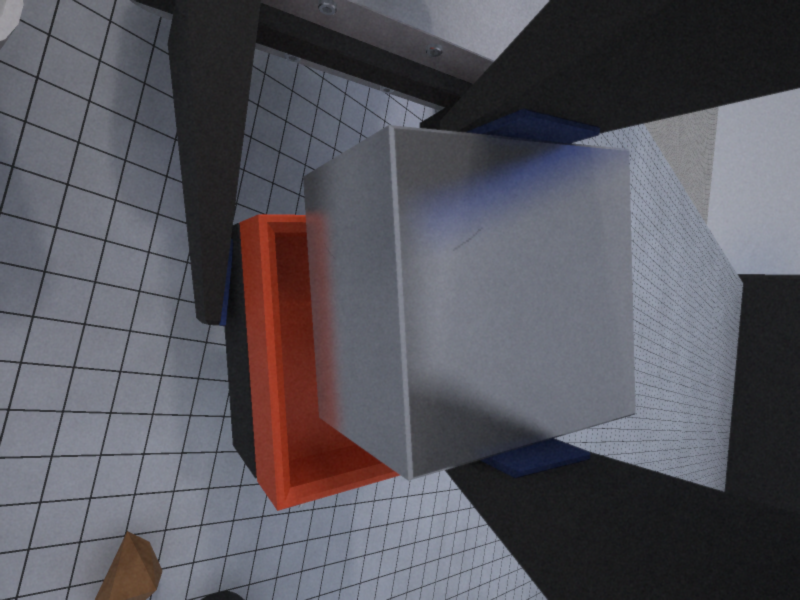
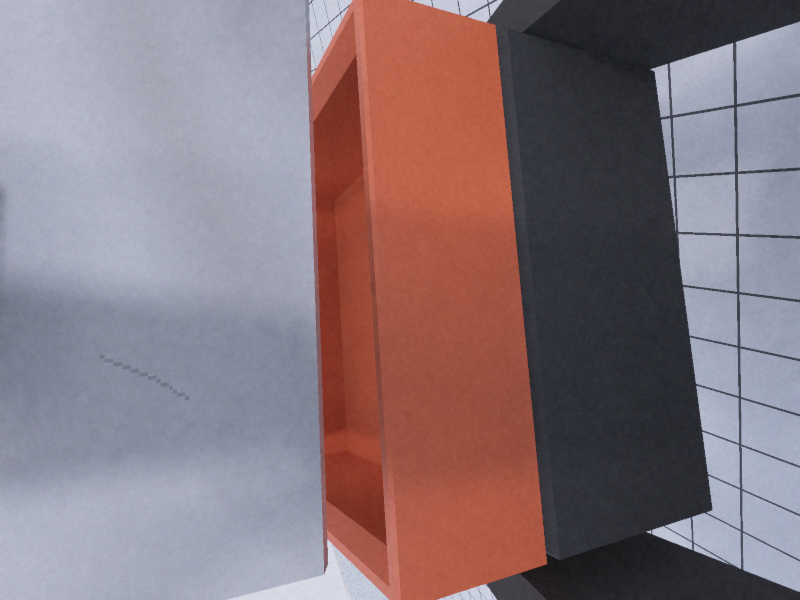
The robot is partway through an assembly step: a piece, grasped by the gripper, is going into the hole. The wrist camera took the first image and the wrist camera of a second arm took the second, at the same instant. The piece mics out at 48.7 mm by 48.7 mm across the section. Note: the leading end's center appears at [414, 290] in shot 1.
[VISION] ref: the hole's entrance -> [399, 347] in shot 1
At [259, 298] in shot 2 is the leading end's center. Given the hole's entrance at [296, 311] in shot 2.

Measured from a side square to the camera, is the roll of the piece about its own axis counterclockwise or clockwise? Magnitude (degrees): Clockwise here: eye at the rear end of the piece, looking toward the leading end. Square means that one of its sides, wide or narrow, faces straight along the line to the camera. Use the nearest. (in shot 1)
counterclockwise, 5°
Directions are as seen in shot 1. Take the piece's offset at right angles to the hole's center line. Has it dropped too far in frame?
No
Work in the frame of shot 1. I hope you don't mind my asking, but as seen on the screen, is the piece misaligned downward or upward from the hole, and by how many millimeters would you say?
Upward, 14 mm
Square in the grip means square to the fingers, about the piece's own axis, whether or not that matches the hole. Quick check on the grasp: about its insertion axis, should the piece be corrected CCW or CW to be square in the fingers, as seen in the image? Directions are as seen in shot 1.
CW
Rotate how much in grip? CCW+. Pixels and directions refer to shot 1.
-4°
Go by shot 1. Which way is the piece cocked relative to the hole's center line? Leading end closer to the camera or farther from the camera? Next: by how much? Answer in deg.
farther, 1°
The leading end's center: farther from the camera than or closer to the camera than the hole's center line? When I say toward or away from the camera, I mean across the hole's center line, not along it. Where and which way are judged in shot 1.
closer
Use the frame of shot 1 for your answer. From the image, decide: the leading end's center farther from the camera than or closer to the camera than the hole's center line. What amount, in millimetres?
closer, 3 mm
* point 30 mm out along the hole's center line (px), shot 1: [477, 368]
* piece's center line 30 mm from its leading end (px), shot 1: [501, 293]
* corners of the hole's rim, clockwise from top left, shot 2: [348, 37], [379, 558], [267, 465], [257, 194]
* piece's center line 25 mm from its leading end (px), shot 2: [9, 296]
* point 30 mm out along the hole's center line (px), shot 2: [70, 316]
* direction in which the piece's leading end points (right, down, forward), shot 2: [0.89, 0.01, 0.45]
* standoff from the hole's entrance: 8 mm
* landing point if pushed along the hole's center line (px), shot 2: [323, 297]
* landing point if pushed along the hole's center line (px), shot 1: [396, 289]
